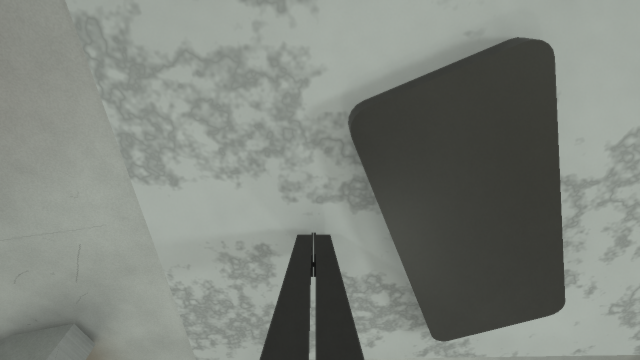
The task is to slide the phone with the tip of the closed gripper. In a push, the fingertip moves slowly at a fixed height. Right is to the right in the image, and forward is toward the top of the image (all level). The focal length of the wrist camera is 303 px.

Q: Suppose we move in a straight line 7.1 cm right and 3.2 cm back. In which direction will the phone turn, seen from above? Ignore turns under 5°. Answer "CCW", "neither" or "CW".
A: CCW

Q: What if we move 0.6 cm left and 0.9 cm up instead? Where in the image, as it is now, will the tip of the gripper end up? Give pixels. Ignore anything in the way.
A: (300, 257)

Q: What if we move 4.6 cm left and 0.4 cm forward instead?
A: (215, 236)

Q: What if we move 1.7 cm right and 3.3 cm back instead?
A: (346, 292)
